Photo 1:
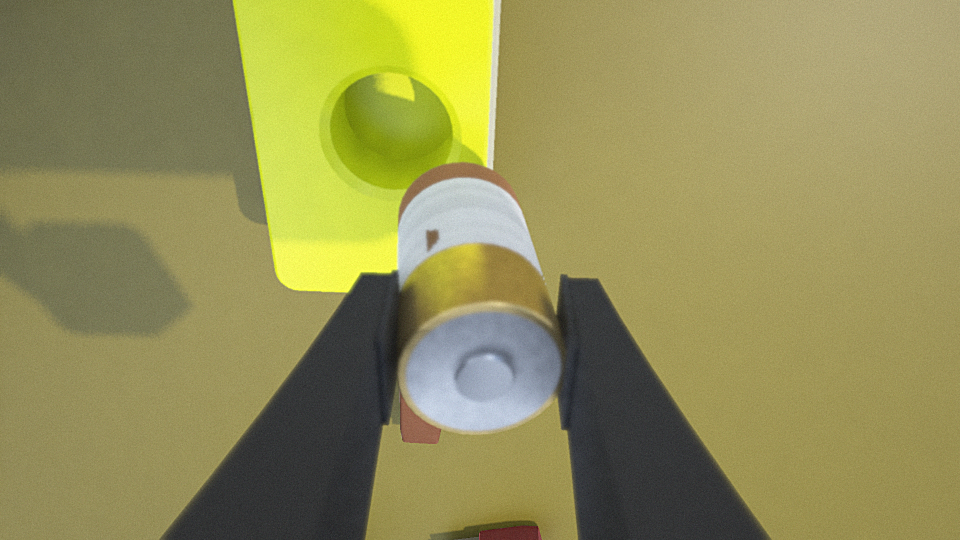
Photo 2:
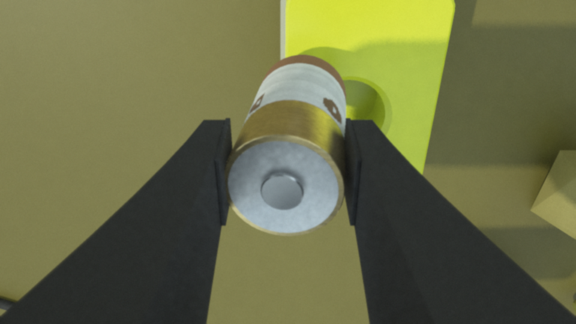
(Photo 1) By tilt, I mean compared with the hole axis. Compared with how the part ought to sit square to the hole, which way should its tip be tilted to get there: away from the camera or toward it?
Toward it
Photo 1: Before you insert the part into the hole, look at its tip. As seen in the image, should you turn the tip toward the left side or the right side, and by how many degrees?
The right side, 6.4 degrees
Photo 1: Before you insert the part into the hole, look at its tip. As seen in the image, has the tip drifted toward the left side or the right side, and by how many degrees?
The left side, 6.4 degrees
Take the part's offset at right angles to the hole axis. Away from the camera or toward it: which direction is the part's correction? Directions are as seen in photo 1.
Toward the camera.
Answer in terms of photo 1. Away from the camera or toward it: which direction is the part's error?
Away from the camera.
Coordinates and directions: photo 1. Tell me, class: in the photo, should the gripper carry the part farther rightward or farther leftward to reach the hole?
It should carry it farther leftward.
